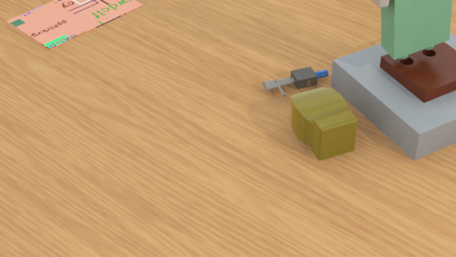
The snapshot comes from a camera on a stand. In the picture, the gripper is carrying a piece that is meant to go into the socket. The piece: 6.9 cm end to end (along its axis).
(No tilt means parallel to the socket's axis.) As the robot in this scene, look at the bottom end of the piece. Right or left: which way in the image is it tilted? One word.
right
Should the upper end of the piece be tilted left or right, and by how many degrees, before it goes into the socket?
Right, 6 degrees
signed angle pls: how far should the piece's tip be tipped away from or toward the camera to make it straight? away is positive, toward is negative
-6°
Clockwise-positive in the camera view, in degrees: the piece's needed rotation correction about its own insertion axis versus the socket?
-9°
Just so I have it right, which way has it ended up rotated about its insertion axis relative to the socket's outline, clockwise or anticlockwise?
Clockwise
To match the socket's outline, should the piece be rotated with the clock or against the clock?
against
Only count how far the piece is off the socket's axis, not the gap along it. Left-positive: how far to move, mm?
-3 mm
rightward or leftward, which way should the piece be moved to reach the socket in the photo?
rightward
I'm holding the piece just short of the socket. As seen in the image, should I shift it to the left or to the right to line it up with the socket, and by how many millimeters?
To the right, 3 mm
